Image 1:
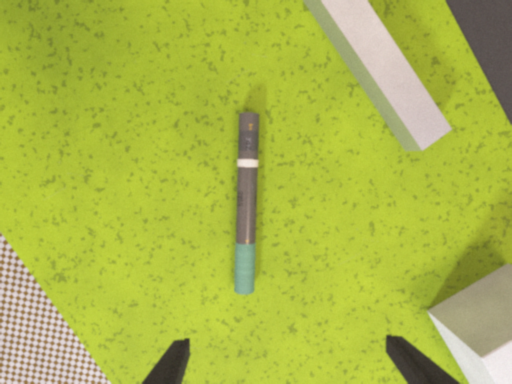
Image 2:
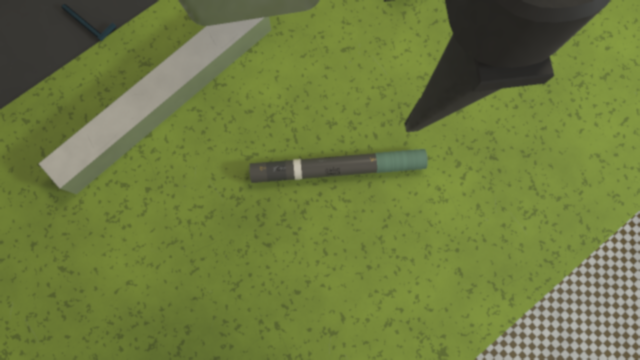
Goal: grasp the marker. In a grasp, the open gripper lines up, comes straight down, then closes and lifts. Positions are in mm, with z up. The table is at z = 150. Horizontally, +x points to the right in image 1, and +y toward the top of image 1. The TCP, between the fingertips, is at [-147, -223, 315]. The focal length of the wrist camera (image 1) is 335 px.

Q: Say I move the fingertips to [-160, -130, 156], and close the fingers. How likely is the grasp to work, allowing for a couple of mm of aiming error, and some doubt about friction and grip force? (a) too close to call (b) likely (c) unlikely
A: b
